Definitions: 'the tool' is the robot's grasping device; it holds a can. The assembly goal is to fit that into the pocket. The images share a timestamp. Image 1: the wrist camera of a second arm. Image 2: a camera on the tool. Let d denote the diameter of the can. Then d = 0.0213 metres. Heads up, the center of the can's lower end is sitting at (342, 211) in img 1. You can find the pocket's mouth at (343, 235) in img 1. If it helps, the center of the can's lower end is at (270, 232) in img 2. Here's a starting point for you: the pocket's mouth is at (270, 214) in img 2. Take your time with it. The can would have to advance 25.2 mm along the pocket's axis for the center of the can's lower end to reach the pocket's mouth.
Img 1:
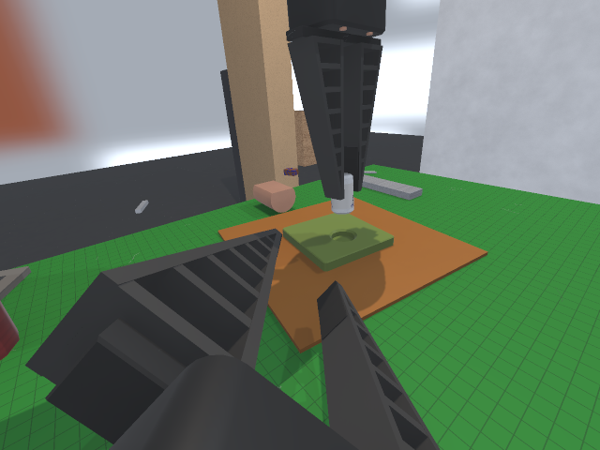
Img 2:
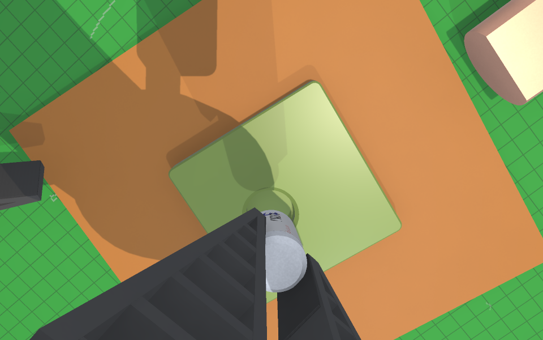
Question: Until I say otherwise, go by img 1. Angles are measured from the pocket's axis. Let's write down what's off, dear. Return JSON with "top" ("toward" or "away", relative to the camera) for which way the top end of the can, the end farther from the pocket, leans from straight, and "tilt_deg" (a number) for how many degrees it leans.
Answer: {"top": "away", "tilt_deg": 5}

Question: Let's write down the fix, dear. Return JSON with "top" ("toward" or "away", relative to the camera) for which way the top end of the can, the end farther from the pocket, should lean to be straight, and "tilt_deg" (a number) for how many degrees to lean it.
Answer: {"top": "toward", "tilt_deg": 5}
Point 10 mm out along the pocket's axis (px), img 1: (343, 226)
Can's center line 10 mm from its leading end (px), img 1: (342, 201)
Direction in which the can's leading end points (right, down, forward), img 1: [0.08, 0.95, 0.31]
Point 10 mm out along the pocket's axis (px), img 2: (269, 221)
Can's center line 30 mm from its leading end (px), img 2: (276, 260)
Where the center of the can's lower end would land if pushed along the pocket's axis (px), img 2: (271, 213)
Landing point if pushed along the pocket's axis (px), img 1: (342, 234)
